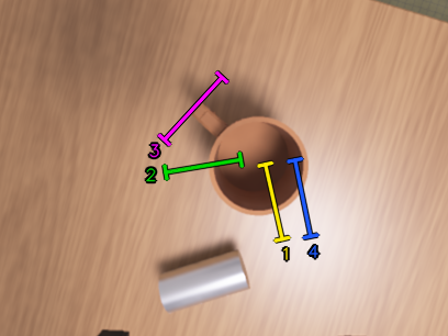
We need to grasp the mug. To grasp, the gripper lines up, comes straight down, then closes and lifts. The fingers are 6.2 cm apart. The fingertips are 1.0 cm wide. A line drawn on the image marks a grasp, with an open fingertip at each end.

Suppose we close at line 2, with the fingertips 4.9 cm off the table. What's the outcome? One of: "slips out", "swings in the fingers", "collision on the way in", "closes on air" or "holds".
holds
